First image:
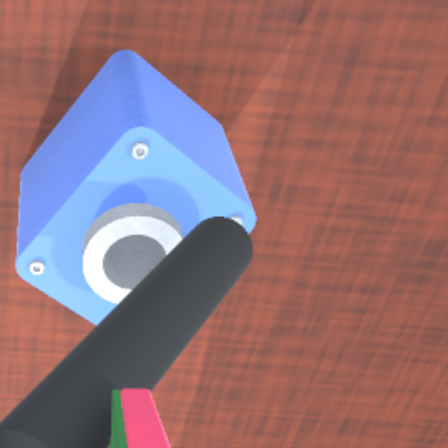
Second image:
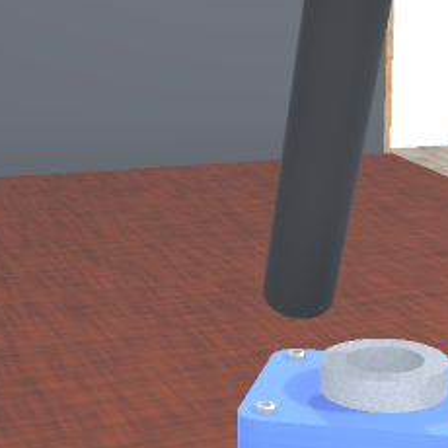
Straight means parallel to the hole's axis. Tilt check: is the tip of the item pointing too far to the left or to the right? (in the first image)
right

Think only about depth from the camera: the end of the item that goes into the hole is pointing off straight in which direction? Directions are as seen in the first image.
Away from the camera

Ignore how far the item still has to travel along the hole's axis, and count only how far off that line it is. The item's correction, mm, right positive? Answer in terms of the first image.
-21.6 mm

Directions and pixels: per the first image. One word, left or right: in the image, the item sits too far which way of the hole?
right

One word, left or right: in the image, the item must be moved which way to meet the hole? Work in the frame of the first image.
left

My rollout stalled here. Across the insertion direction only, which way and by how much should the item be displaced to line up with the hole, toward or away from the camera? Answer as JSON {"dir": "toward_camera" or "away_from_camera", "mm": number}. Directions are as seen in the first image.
{"dir": "away_from_camera", "mm": 4.6}
